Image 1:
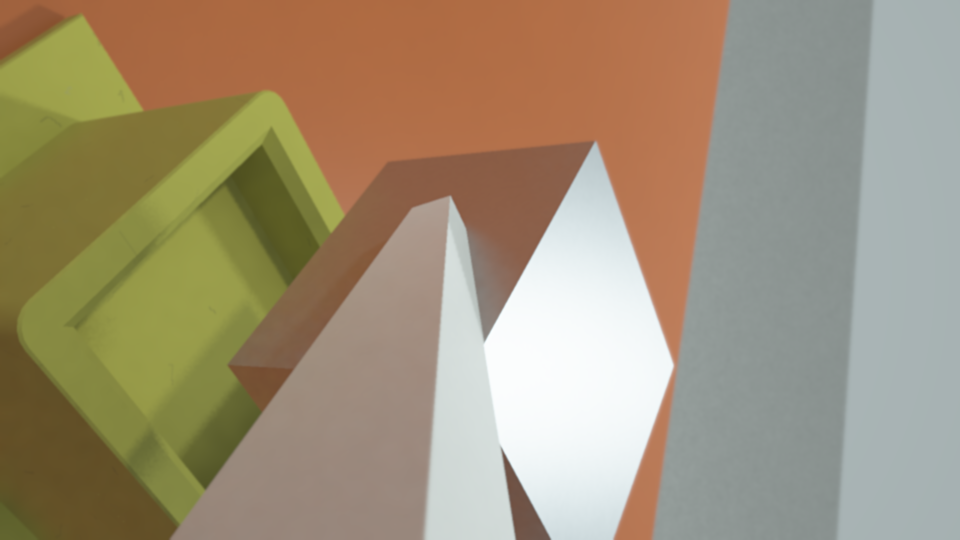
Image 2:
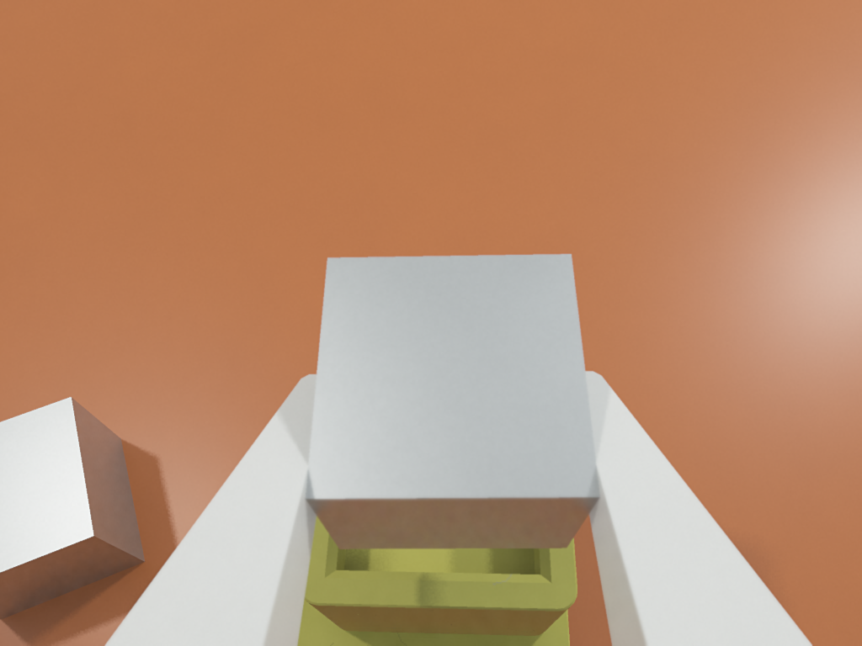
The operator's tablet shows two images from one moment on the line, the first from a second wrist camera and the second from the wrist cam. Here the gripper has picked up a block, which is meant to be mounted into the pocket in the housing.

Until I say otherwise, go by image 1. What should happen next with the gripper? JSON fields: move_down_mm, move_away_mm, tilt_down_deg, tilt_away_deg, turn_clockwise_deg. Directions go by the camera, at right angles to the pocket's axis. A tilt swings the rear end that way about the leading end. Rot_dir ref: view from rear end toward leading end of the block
{"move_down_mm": -3.2, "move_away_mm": -0.8, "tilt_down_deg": 0, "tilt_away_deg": 0, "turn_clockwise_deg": 1}
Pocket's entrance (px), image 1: (259, 334)
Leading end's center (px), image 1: (381, 360)
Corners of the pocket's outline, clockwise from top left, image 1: (82, 327), (270, 142), (381, 339), (248, 534)
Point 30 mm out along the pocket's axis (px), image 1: (410, 339)
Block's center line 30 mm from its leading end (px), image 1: (566, 369)
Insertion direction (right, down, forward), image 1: [-0.85, 0.02, 0.53]
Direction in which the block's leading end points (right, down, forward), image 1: [-0.85, 0.02, 0.53]
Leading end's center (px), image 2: (451, 440)
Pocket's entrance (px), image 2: (439, 470)
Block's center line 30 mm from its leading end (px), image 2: (450, 375)
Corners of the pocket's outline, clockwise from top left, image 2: (351, 381), (532, 383), (541, 573), (334, 568)
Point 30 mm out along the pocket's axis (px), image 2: (436, 421)
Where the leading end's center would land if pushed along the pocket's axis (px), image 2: (451, 477)
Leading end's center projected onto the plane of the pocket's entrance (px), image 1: (261, 354)
